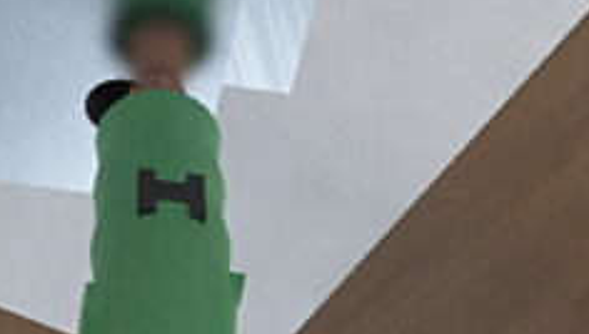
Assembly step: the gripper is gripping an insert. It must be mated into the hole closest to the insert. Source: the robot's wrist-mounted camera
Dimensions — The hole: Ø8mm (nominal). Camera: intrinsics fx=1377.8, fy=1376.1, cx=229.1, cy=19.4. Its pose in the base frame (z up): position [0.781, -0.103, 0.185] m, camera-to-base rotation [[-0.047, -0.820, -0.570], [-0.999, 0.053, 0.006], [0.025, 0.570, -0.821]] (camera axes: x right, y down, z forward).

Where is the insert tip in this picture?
(157, 98)

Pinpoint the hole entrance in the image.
(120, 107)

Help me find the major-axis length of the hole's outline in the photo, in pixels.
67 px

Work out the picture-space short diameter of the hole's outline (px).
52 px

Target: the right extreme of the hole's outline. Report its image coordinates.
(153, 108)

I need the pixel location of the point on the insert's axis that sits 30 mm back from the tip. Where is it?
(160, 261)

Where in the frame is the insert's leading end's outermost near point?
(158, 73)

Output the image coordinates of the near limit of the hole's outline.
(121, 80)

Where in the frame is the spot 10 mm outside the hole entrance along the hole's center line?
(116, 162)

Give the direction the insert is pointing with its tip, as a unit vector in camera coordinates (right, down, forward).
[-0.06, -0.48, 0.87]

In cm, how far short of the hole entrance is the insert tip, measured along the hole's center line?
0.05 cm

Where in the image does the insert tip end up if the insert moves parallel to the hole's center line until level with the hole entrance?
(157, 96)

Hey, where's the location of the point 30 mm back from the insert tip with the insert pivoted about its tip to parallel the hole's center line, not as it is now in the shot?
(151, 284)

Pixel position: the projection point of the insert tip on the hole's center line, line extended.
(119, 109)

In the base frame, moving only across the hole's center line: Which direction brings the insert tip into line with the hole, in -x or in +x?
-x

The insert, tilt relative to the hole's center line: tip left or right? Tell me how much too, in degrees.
left, 1.4°

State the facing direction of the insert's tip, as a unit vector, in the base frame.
[-0.10, 0.04, -0.99]

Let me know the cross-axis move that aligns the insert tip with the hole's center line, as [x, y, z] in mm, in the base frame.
[-1.4, 4.5, 0.0]

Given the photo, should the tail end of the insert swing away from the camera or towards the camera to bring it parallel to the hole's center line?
away

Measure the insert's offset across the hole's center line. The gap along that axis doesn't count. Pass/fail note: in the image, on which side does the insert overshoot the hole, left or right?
Right

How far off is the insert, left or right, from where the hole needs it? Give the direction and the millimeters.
4.3 mm right

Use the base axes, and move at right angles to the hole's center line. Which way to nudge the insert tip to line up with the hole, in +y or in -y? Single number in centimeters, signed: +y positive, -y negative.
0.45

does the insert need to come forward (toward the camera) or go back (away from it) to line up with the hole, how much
back, 1.9 mm

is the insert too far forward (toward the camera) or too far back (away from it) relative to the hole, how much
too far forward, 1.9 mm

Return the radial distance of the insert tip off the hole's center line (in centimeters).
0.47 cm
